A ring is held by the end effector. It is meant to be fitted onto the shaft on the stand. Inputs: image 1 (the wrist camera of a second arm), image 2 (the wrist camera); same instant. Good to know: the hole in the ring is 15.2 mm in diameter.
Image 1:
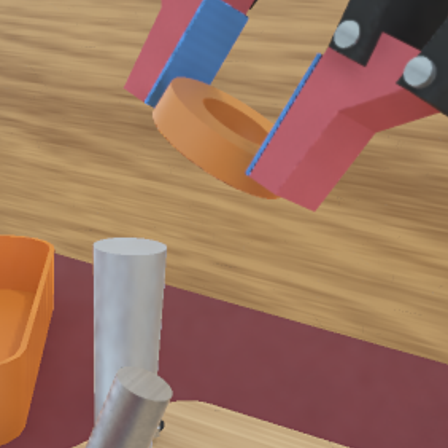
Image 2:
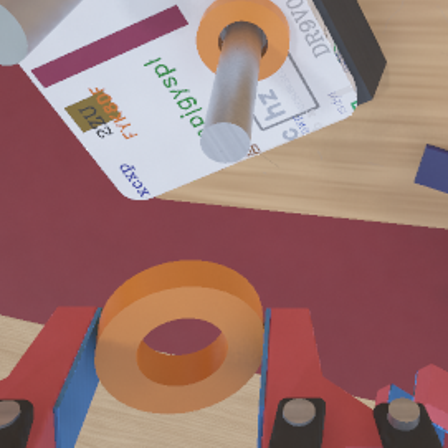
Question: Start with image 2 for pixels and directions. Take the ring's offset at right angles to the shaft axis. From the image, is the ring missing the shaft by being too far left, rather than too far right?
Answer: Yes
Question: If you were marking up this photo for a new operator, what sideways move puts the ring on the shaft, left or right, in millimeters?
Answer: Right, 1.8 mm
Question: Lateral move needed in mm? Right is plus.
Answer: 1.8 mm
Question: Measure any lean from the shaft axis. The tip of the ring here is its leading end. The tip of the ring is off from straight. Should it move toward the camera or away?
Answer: toward
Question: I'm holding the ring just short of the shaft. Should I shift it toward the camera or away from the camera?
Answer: I should shift it toward the camera.
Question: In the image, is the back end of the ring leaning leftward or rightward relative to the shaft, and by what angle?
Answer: Rightward, 8°
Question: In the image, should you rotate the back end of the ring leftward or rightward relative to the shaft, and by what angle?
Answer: Leftward, 8°
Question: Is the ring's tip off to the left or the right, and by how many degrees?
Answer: The left, 8°
